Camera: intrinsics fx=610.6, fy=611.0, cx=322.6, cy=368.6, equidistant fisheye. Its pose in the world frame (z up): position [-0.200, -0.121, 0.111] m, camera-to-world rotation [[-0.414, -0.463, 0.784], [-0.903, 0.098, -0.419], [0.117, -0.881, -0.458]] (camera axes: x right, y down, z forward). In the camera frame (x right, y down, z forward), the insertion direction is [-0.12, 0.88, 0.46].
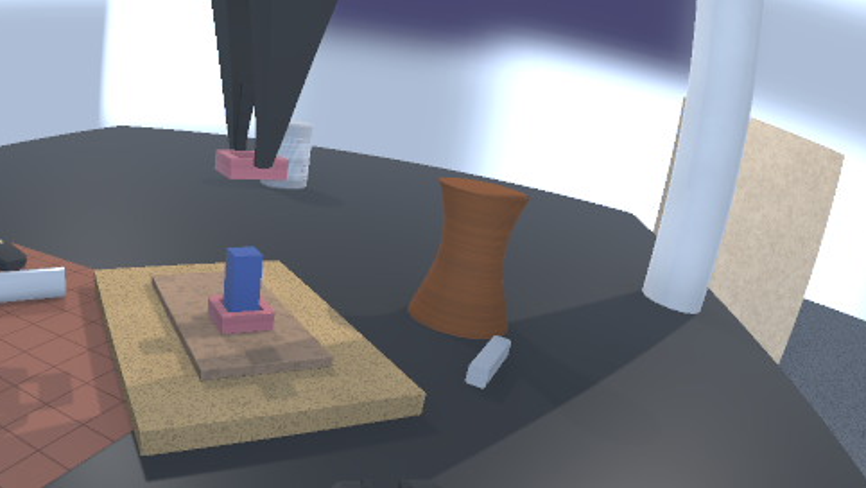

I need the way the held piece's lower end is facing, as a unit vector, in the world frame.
[0.00, 0.00, -1.00]
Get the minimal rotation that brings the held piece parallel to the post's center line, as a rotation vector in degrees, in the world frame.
[0, 0, 0]
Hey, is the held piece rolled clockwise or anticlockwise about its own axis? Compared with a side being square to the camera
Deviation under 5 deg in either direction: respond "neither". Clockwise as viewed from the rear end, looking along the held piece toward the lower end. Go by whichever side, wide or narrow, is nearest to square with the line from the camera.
anticlockwise
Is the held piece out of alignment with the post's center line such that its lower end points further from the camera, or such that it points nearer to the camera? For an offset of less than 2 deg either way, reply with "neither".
neither
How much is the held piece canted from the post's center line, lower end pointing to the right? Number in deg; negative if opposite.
0
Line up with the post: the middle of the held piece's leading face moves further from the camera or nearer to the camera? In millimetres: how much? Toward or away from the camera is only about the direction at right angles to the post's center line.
Can't tell exactly from this view: somewhere between 6.0 mm nearer and 4.0 mm further. I'd look again from closer, or from another side.
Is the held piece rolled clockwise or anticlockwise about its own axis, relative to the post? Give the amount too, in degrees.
0 deg
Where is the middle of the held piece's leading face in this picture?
(249, 174)
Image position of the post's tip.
(244, 251)
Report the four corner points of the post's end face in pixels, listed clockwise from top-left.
(226, 247), (253, 246), (263, 255), (234, 256)
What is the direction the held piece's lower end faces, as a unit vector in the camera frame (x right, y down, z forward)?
[-0.12, 0.88, 0.46]
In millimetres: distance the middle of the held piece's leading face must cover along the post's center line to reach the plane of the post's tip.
30.1 mm
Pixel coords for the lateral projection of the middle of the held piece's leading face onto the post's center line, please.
(251, 174)
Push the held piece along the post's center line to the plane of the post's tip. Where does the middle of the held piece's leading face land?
(243, 251)
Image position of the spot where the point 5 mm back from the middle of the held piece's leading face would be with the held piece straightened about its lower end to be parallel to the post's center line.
(251, 161)
